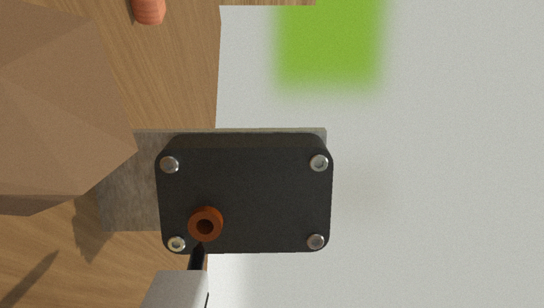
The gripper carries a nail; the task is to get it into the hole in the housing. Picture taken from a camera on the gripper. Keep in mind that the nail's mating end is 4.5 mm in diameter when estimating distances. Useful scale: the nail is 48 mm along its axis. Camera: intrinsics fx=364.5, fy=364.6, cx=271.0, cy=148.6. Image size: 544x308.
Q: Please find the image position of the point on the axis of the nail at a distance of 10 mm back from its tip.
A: (196, 259)

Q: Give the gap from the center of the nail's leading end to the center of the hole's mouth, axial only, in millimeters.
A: 10.0 mm

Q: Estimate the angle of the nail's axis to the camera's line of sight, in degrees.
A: 30°

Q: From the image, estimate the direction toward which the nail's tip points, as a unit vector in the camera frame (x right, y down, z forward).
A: [-0.08, -0.27, 0.96]

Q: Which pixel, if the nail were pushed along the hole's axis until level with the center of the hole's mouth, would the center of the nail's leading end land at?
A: (204, 226)

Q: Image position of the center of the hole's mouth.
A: (204, 226)

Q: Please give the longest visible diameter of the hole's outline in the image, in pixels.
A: 18 px

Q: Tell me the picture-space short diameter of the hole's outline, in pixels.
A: 16 px

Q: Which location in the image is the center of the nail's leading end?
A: (200, 242)
